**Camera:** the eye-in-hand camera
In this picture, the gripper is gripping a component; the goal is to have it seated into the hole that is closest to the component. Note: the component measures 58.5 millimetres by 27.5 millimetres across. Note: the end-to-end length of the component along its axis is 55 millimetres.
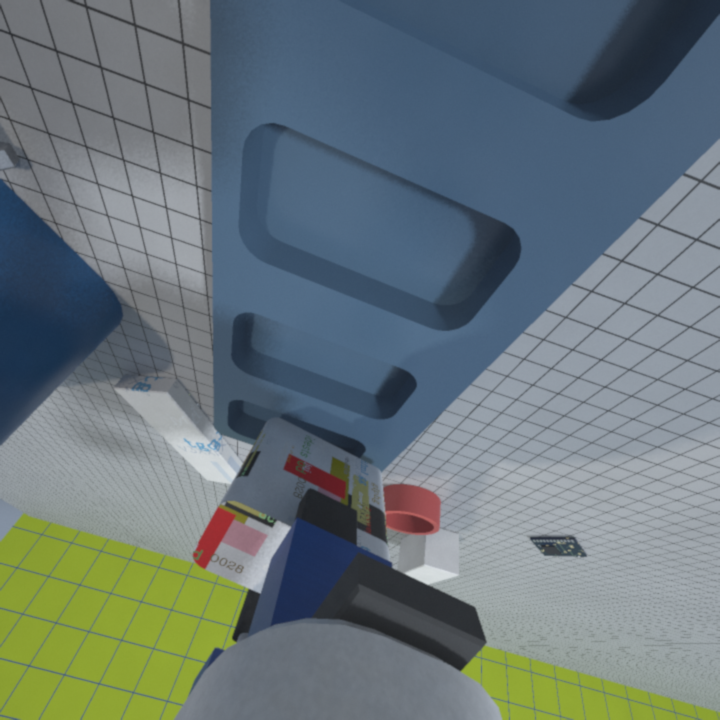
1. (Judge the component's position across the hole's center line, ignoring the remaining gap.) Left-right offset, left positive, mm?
-13 mm
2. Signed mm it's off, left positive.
-13 mm
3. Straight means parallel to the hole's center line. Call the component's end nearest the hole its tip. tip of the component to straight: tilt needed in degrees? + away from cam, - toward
-34°
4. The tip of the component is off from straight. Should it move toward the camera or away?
toward
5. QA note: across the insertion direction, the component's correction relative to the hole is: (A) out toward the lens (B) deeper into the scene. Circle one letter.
A
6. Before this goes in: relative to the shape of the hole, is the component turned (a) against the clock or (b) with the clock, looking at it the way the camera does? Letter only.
b
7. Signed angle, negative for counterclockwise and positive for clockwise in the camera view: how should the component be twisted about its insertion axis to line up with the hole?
-8°
